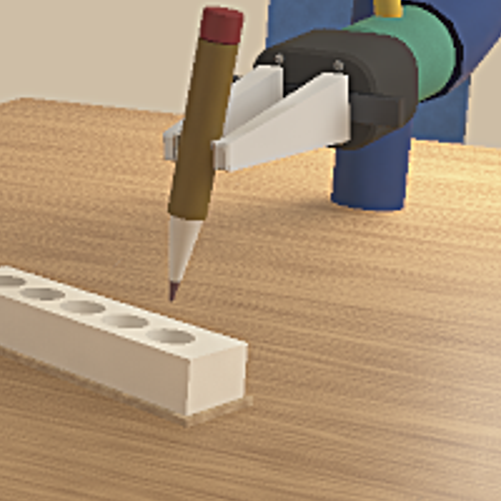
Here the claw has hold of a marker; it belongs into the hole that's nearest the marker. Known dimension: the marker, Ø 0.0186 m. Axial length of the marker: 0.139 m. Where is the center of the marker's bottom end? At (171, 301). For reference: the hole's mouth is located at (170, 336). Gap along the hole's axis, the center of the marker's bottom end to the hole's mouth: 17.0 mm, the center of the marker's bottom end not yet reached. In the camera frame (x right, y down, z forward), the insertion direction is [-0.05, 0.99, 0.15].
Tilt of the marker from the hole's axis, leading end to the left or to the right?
Left
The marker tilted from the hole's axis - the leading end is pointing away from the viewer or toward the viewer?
Away
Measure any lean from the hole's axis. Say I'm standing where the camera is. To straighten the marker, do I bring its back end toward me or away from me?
Away
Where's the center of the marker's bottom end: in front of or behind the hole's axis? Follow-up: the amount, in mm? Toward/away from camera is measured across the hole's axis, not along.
Hard to tell from this view: somewhere between 12.0 mm in front and 5.0 mm behind. I'd look again from closer, or from another side.
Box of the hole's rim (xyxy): [145, 328, 195, 344]
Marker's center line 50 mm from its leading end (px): (189, 200)
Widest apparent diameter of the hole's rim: 51 px
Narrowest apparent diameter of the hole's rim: 15 px
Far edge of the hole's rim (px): (171, 329)
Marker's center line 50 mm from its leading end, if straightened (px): (178, 196)
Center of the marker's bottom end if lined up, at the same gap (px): (172, 301)
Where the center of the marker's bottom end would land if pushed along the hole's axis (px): (168, 336)
